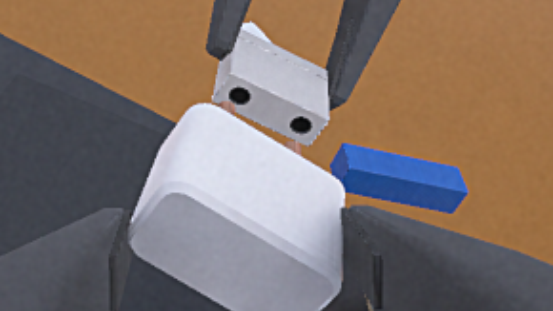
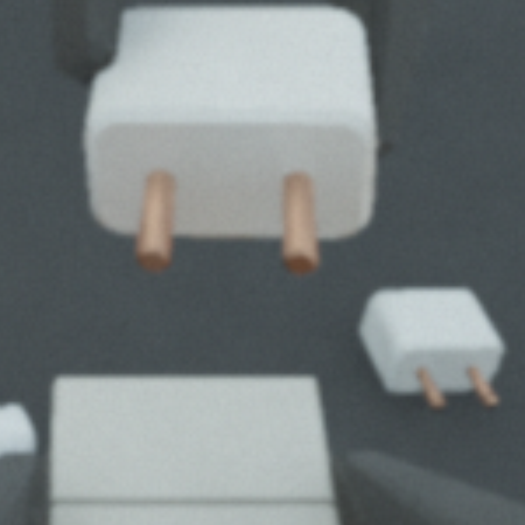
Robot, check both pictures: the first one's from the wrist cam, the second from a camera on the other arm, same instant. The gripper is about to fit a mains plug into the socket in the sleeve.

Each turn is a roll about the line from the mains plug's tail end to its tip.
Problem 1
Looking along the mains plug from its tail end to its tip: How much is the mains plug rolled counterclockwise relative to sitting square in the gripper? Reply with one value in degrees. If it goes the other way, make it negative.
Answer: -30

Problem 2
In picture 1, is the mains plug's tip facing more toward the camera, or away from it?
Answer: Away

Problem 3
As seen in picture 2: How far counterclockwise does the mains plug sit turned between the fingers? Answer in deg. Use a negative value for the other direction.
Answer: 30
